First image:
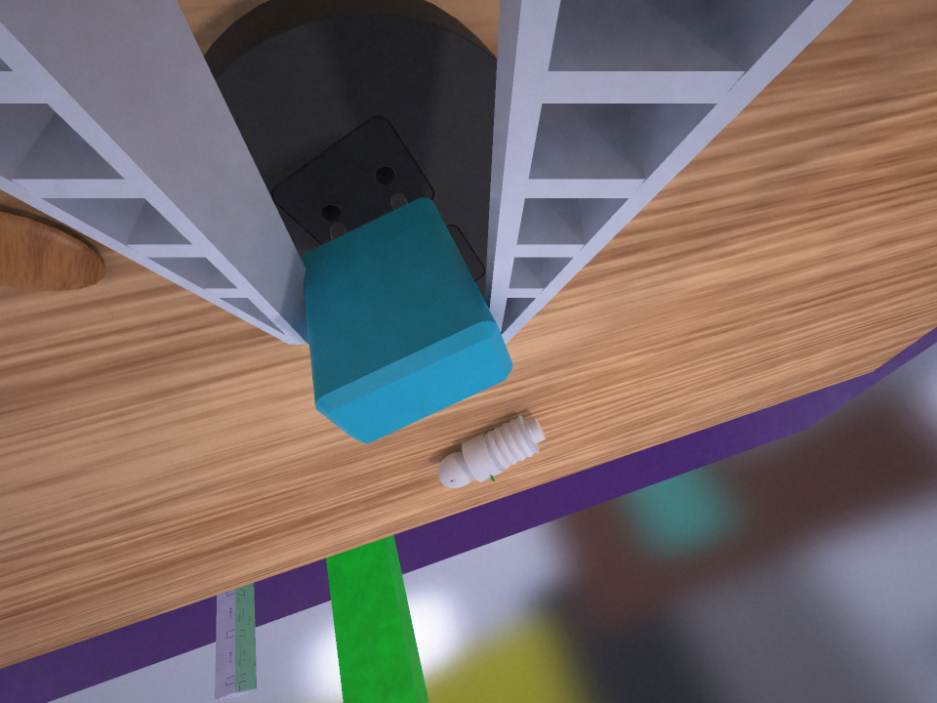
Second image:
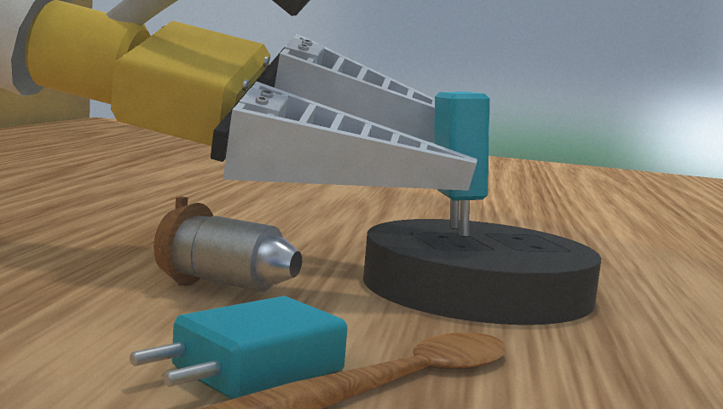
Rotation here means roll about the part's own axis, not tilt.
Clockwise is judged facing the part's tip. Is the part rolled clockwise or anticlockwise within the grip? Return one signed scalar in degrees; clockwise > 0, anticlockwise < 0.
17.9

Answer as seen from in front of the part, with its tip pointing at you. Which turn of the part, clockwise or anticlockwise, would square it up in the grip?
anticlockwise

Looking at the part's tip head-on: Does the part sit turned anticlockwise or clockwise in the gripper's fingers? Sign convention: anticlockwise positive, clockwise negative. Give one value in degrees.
-17.9

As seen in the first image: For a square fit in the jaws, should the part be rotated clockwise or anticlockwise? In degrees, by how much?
17.9° clockwise
